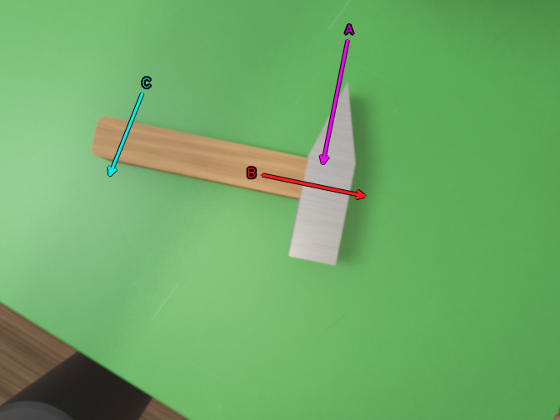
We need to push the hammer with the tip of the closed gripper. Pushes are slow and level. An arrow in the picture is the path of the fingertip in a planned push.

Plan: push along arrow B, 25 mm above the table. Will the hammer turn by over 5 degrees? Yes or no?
No
